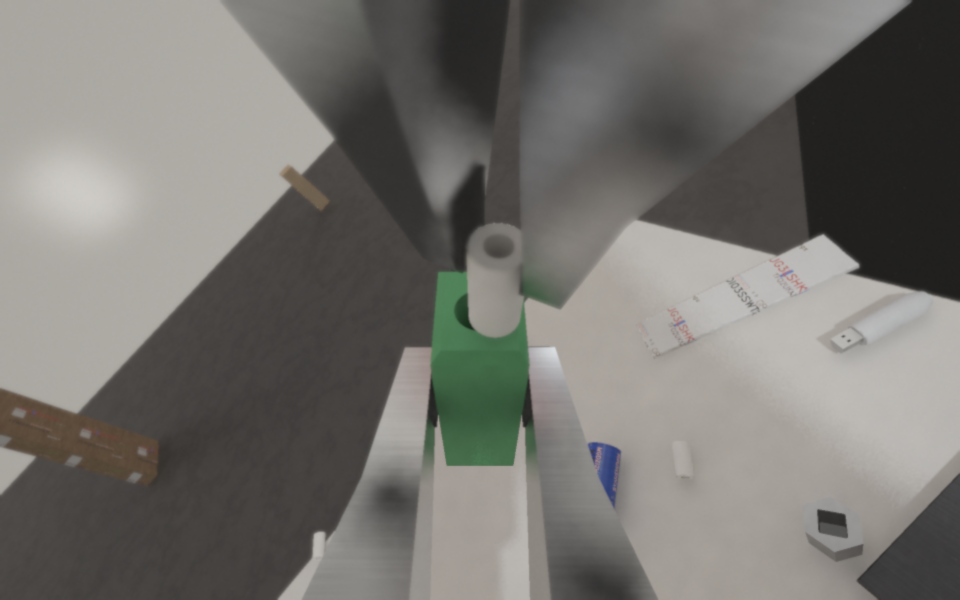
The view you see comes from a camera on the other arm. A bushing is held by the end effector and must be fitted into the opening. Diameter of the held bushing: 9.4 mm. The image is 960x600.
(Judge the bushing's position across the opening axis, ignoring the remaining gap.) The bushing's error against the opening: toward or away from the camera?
Toward
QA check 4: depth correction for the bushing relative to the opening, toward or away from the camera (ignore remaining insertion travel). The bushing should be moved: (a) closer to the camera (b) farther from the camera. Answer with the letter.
b
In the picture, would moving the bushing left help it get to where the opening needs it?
Yes
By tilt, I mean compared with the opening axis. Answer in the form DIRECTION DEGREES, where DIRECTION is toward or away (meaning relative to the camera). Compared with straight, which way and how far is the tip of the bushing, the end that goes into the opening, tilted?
away 8.1
